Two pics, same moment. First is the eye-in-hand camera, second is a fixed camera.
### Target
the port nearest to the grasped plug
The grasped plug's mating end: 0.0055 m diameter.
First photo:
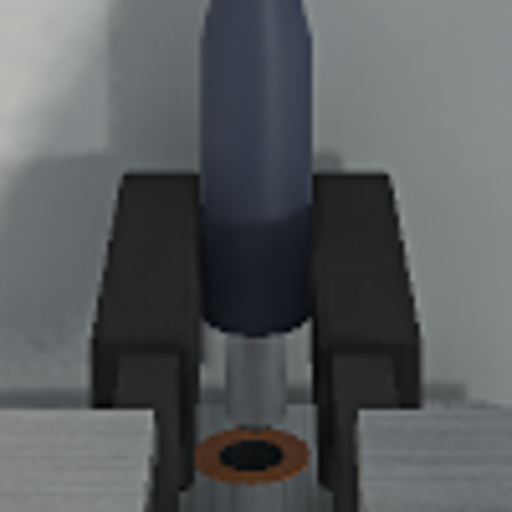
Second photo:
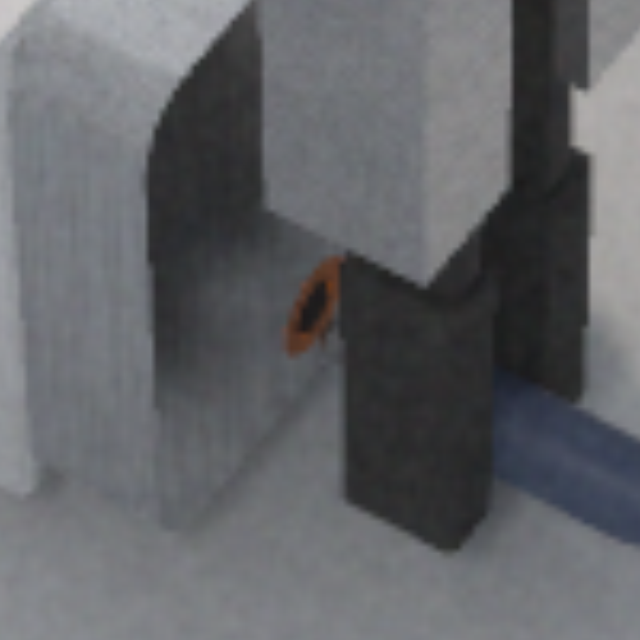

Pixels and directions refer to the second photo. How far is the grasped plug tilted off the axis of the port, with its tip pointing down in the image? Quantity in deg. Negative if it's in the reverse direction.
-1
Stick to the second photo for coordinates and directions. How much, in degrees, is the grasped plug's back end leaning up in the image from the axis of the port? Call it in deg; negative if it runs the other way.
-1
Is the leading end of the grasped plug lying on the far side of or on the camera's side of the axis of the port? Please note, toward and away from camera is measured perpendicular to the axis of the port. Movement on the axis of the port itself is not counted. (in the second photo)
far side
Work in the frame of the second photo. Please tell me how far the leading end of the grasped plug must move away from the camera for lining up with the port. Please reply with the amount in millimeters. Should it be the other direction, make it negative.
-2.1
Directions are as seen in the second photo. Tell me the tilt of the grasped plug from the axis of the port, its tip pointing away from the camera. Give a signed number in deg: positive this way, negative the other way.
1
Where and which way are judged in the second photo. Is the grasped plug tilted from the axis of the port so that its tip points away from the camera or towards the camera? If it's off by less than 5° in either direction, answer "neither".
neither
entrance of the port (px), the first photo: (251,455)
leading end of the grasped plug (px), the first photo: (255,421)
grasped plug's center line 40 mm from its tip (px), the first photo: (255,6)
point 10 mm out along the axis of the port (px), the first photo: (249,357)
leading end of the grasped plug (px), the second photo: (329,335)
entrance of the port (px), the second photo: (314,306)
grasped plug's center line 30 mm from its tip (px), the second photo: (584,466)
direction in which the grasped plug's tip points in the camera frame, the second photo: [-0.85, -0.42, 0.32]
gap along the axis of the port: 2.0 mm
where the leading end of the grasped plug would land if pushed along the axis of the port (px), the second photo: (312,326)
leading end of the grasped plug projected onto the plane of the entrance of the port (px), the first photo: (256,441)
